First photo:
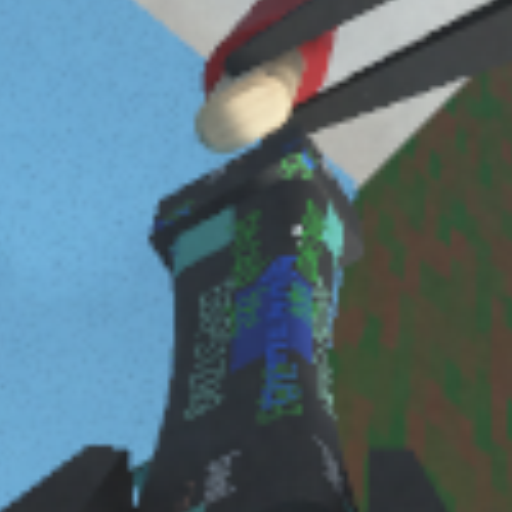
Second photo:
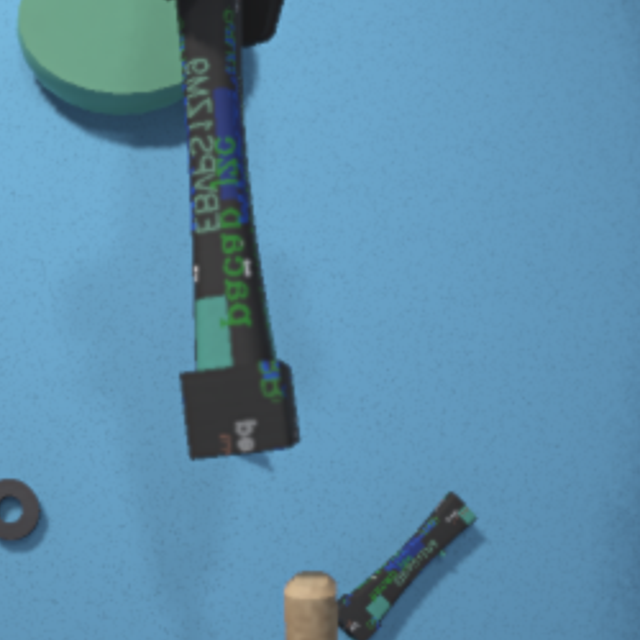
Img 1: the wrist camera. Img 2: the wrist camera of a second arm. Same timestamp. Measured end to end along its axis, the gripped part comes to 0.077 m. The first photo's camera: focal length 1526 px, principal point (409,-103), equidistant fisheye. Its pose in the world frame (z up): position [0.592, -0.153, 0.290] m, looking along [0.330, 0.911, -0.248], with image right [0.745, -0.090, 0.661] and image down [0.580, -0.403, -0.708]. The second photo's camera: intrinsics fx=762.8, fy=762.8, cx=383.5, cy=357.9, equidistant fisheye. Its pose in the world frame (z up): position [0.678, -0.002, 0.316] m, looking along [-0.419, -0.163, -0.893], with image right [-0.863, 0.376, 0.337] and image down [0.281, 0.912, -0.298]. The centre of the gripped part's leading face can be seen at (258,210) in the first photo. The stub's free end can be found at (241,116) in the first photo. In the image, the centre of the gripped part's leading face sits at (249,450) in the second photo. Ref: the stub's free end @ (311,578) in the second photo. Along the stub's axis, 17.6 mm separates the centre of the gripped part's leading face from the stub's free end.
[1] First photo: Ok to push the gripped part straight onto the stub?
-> Not yet. Tilt the gripped part's rear end 3° to the left and 6° toward the top of the picture, pivoting on its leading end. Move the gripped part 3.4 mm to the left and 7.7 mm toward the top of the picture. Then slide it straight on.
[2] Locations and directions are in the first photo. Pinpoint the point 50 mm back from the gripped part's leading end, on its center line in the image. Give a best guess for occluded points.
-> (246,415)
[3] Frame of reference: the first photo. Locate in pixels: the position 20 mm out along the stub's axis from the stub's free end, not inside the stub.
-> (224,146)
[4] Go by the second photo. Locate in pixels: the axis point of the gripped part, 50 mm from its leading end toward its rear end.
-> (215,106)
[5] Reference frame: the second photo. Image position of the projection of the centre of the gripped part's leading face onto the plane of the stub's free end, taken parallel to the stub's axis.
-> (251,576)
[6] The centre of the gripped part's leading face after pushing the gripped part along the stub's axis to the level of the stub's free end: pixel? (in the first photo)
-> (269,178)
